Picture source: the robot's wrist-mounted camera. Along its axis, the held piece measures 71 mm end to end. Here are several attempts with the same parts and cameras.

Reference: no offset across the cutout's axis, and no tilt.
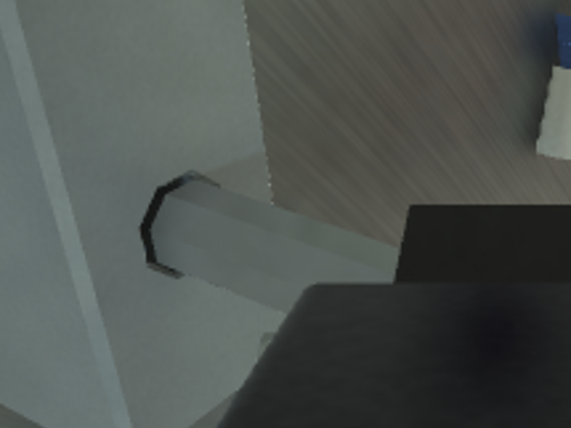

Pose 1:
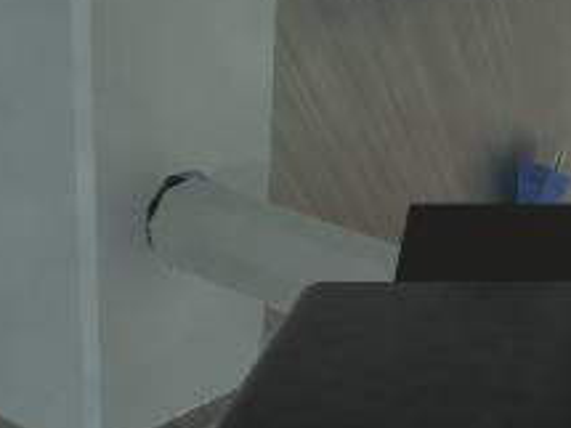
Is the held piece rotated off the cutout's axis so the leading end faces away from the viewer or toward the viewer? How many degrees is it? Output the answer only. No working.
0°
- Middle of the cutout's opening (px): x=187, y=217

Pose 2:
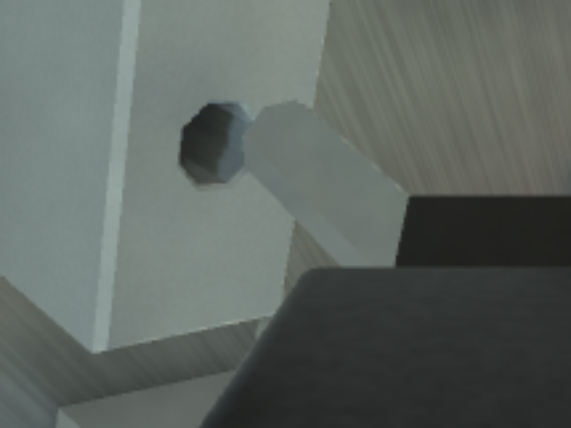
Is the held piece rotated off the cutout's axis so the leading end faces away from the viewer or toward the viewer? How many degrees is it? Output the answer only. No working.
6° away
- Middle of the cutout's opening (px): x=221, y=145

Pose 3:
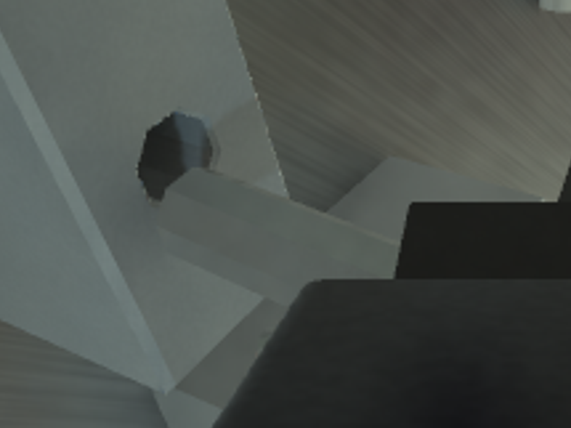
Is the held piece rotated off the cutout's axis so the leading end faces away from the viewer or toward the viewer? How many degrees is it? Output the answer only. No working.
1° away
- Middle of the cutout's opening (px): x=180, y=161

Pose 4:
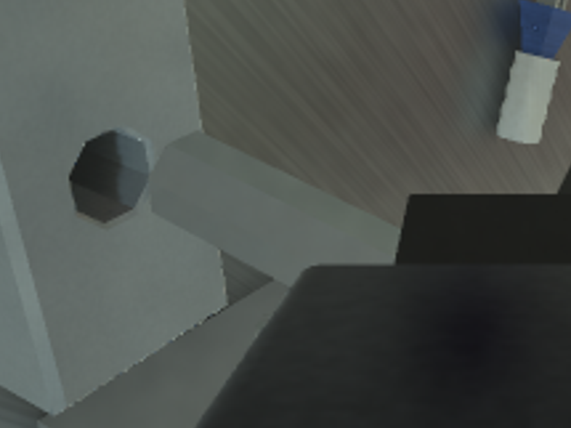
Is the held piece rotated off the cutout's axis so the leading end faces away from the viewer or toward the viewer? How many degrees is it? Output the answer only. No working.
3° toward
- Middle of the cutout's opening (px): x=114, y=177

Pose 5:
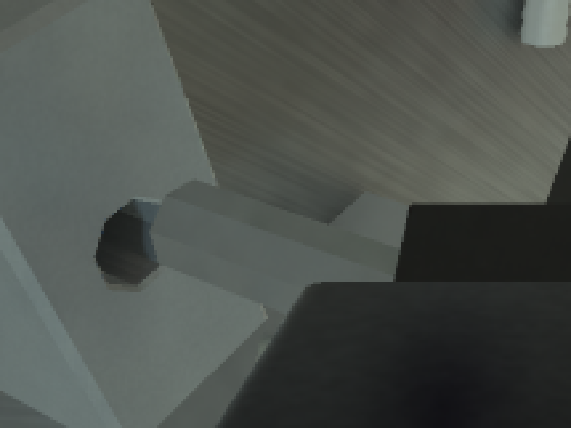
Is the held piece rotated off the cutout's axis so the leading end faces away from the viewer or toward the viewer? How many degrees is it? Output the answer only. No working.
1° away
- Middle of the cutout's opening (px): x=137, y=245

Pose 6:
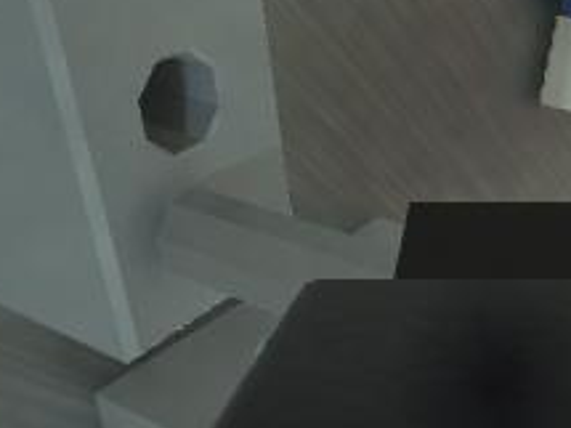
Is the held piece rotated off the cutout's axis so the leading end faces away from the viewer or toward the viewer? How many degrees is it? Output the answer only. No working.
2° away
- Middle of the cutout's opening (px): x=184, y=104

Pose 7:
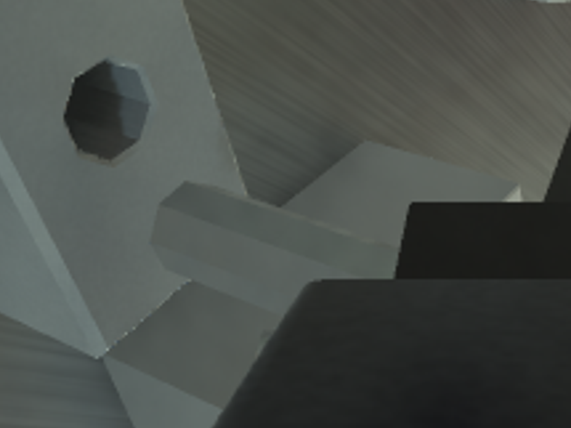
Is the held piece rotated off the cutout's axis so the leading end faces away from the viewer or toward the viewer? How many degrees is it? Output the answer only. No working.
0°
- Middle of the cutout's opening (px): x=112, y=111
